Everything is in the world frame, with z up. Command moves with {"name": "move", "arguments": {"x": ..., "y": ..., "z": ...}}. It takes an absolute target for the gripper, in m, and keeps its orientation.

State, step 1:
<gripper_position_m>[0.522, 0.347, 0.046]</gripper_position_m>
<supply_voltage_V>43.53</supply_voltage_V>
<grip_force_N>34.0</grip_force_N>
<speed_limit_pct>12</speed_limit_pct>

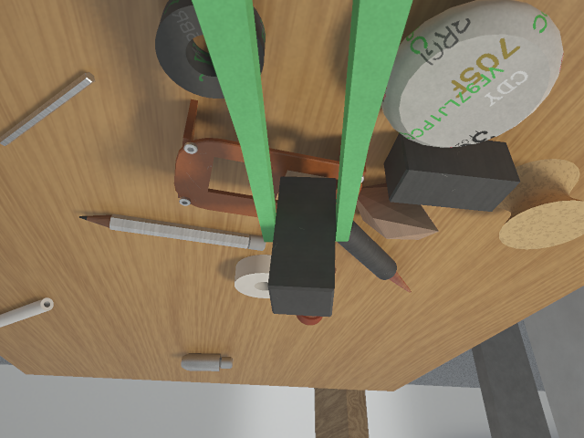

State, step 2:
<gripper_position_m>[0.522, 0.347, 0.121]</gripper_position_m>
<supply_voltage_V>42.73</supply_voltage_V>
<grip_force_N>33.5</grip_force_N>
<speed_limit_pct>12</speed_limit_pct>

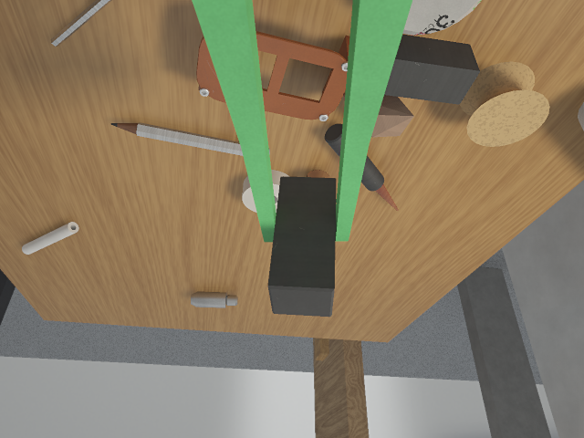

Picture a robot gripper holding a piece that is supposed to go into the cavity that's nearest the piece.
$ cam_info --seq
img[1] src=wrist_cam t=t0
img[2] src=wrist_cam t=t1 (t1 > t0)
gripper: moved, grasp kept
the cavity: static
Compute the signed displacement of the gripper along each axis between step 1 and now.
[0.000, 0.000, 0.075]
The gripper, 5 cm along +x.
{"name": "move", "arguments": {"x": 0.572, "y": 0.347, "z": 0.121}}
